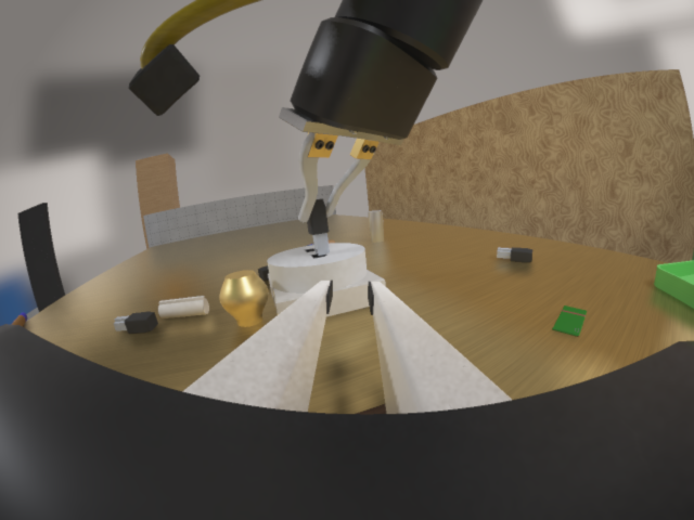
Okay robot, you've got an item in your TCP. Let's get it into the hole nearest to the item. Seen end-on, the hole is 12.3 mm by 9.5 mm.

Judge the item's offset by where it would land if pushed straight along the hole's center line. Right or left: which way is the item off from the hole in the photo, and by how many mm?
Right, 3.1 mm
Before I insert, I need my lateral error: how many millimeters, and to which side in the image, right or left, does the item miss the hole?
3.1 mm, right
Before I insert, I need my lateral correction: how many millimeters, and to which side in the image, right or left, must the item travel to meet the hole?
3.1 mm, left
